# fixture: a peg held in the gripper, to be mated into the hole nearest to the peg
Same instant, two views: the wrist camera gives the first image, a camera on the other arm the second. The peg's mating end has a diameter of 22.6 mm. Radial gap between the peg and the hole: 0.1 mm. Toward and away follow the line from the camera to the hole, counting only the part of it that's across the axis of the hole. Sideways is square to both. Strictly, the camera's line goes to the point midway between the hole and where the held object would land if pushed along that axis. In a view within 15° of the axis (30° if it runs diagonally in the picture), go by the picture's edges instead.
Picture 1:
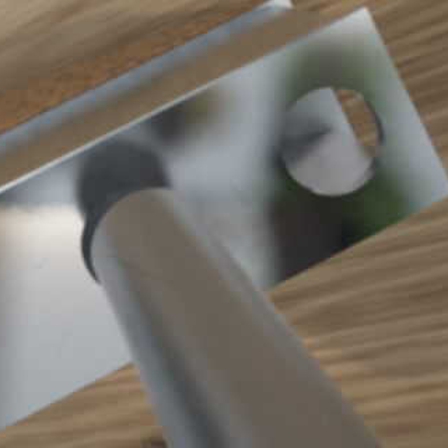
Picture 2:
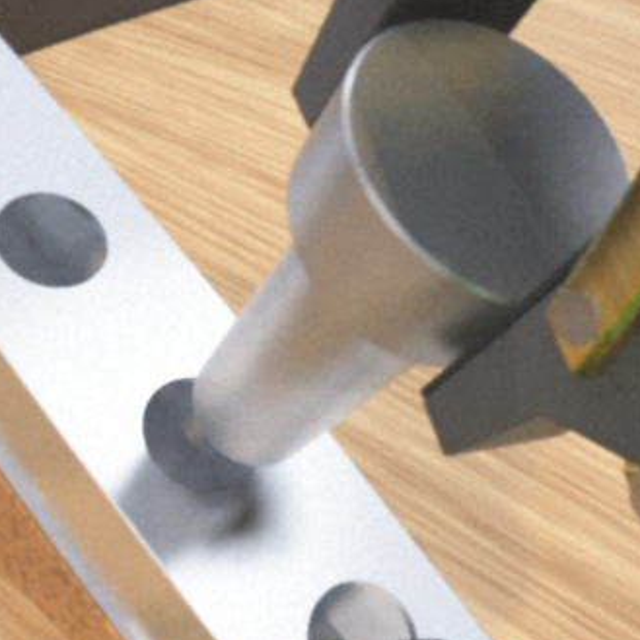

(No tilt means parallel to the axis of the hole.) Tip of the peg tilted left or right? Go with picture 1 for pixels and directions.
Left
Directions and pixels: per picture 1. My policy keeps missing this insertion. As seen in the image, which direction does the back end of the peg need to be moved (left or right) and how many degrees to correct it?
Left, 3.9 degrees
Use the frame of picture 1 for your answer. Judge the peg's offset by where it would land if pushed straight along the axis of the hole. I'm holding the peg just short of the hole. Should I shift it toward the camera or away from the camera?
I should shift it away from the camera.
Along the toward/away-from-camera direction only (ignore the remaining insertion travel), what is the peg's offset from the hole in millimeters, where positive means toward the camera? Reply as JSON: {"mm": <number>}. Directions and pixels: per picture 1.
{"mm": 5}
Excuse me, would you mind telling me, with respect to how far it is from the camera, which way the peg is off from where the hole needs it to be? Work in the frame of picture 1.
Too near the camera
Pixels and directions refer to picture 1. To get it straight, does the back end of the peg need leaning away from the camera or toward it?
Toward the camera
